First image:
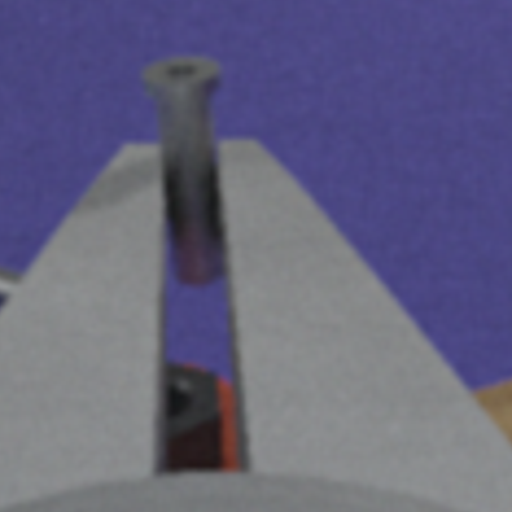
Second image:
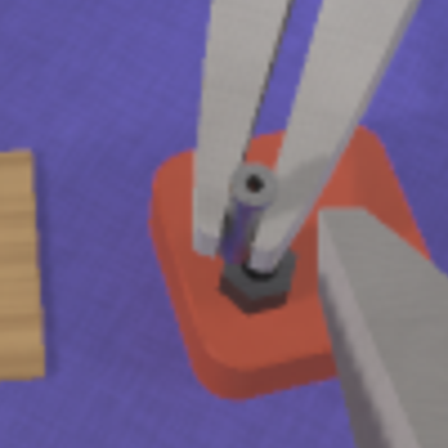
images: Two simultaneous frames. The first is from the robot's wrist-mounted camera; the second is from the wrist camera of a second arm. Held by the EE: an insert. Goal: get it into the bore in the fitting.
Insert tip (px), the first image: (199, 272)
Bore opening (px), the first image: (160, 397)
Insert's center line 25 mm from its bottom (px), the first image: (182, 81)
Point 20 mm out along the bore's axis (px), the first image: (151, 253)
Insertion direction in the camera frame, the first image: [0.04, 0.92, 0.38]
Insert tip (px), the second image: (234, 249)
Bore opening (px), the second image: (259, 263)
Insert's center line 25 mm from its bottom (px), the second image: (253, 187)
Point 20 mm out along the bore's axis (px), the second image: (272, 217)
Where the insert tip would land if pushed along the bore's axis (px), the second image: (227, 280)
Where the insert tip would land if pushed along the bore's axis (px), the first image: (204, 367)
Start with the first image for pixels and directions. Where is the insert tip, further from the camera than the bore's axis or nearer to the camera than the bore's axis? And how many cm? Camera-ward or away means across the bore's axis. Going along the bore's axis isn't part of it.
Further, 0.6 cm
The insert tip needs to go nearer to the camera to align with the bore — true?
Yes
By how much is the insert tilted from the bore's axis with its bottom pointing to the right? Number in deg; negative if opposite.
2
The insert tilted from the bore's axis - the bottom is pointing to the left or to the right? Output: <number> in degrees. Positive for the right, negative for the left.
2
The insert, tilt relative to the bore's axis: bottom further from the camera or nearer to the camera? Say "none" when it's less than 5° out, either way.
none
